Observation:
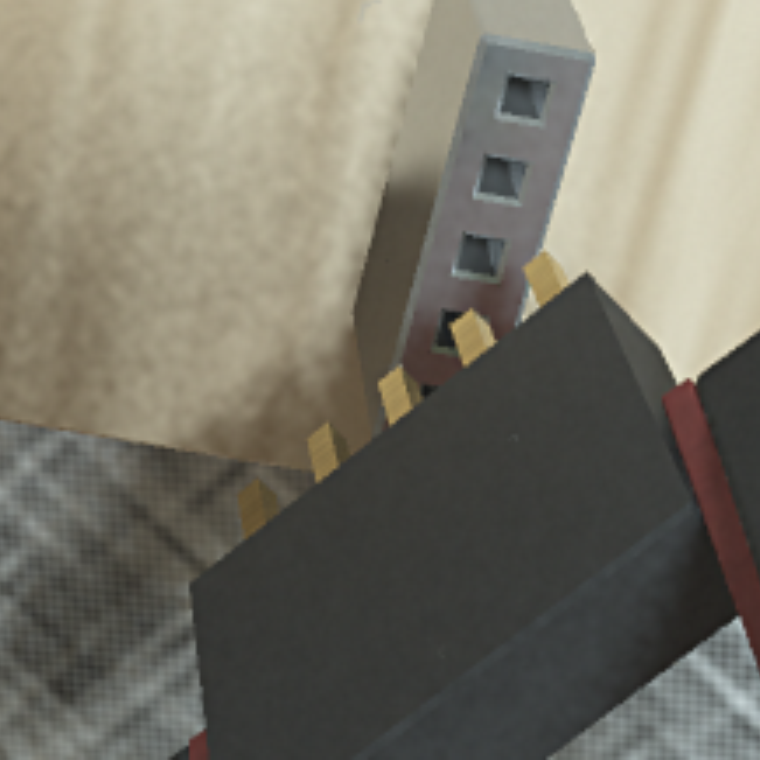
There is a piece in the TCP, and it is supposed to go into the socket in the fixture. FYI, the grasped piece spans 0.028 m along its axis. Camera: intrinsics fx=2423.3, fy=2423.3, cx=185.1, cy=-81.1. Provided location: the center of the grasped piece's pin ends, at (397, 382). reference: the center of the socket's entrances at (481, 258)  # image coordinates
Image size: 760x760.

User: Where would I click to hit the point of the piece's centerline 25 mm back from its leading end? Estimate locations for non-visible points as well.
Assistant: (481, 678)
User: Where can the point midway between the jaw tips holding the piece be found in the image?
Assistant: (458, 588)
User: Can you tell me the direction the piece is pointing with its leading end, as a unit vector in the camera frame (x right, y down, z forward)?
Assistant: [-0.07, -0.35, 0.94]
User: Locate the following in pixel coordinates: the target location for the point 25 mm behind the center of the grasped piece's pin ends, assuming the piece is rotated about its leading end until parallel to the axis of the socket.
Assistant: (452, 684)
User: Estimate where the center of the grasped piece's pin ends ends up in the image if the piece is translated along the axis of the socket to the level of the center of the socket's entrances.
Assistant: (383, 301)
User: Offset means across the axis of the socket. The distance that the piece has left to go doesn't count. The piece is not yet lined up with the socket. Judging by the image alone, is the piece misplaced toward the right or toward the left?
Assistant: Toward the left
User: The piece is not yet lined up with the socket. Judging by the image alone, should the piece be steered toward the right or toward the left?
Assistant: Toward the right
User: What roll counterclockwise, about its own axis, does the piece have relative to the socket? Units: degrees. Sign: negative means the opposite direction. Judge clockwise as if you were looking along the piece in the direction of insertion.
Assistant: -37
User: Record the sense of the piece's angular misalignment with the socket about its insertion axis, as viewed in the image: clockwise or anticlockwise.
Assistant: clockwise
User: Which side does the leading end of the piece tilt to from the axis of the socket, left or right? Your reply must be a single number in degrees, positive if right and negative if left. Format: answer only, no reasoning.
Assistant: -3
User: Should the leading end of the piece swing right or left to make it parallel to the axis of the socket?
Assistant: right
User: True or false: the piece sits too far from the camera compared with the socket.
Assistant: True
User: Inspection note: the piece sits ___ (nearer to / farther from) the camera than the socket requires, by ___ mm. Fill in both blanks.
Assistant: Farther from, 1 mm
